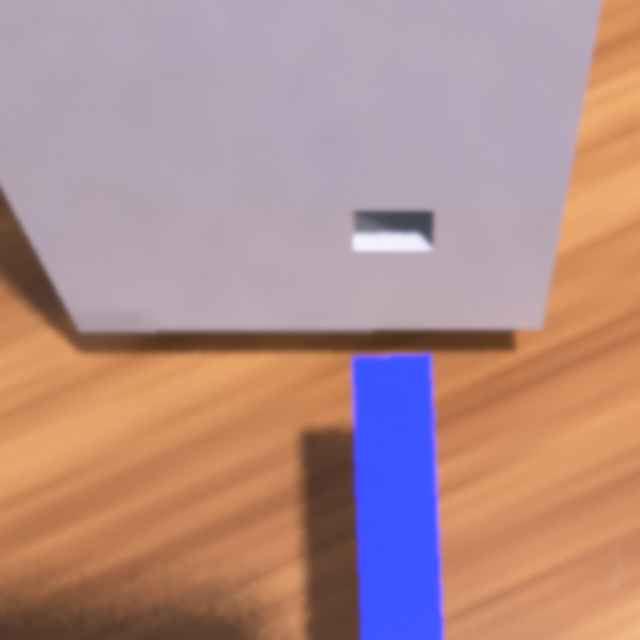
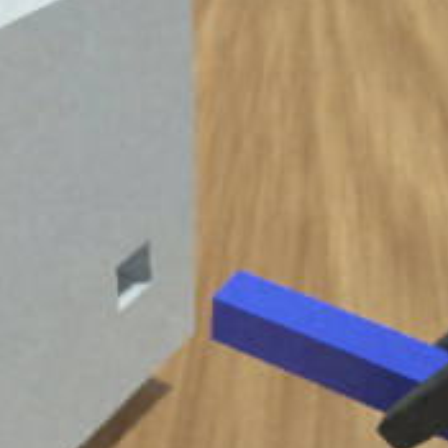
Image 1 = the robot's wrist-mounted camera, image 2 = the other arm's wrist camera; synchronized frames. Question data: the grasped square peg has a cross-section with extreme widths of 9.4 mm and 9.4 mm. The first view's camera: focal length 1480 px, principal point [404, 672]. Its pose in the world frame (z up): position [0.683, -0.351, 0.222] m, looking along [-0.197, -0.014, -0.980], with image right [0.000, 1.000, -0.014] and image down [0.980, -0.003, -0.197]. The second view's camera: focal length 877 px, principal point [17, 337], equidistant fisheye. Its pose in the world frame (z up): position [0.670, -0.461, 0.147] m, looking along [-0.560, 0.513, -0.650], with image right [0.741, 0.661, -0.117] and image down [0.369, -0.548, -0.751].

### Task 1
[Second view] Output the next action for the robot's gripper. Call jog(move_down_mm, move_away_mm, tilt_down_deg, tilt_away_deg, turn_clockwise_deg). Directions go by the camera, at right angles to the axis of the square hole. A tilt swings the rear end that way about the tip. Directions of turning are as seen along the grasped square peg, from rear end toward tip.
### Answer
jog(1.5, 1.5, 1, -2, -1)
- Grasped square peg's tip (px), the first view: [391, 370]
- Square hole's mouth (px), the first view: [393, 231]
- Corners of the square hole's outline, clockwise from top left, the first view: [350, 210], [434, 210], [433, 250], [354, 250]
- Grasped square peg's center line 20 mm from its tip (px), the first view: [397, 525]
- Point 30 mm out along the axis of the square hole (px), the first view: [392, 452]
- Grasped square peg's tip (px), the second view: [224, 304]
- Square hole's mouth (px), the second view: [134, 275]
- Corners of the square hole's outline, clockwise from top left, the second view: [116, 267], [149, 239], [150, 283], [119, 311]
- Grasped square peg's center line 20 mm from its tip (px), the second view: [326, 345]
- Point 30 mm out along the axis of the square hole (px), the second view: [272, 333]
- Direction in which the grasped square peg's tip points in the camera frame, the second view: [-0.77, -0.36, 0.53]
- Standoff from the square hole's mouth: 20.0 mm
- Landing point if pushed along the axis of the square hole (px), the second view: [133, 266]
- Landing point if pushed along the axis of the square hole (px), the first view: [391, 223]

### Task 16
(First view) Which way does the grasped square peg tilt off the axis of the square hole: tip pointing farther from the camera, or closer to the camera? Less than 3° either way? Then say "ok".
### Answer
ok
